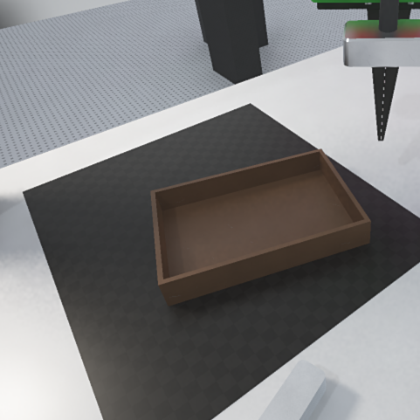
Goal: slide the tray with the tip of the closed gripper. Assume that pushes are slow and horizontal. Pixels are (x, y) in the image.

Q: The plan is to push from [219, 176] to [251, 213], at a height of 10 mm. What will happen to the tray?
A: It slides along with almost no turn.
